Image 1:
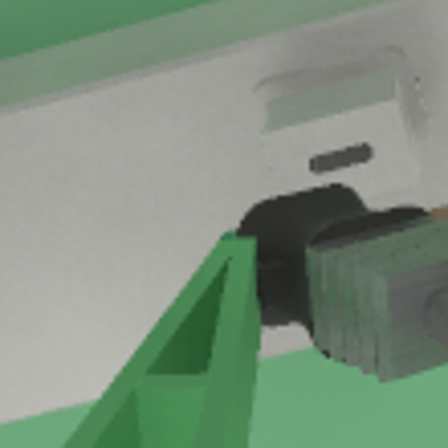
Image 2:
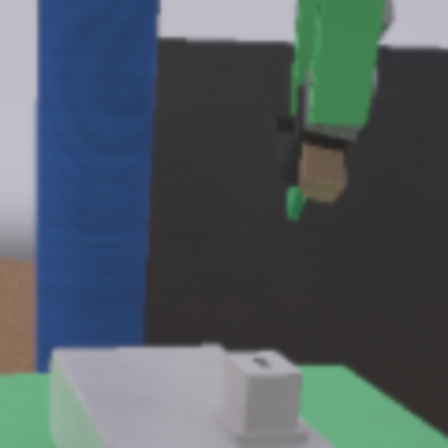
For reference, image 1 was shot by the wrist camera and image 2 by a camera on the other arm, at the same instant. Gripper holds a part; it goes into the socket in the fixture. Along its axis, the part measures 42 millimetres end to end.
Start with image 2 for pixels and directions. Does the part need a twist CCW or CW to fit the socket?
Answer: It needs a 14° twist CCW.
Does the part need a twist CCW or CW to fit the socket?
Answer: It needs a 14° twist CCW.
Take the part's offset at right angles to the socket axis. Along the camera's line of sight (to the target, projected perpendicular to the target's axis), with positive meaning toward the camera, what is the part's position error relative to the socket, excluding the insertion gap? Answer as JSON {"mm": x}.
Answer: {"mm": -8.6}
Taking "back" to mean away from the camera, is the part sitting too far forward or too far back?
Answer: too far back
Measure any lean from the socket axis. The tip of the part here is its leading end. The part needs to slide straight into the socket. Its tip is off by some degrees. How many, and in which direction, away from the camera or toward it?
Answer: 33 degrees, away from the camera.
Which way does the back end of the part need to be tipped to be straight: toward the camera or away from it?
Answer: The back end needs to be tipped away from the camera.
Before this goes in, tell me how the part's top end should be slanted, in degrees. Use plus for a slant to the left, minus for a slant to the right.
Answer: +13°
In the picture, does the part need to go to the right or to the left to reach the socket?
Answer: It needs to go to the left.
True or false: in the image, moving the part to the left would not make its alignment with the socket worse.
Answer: True
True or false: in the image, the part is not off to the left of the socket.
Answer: True
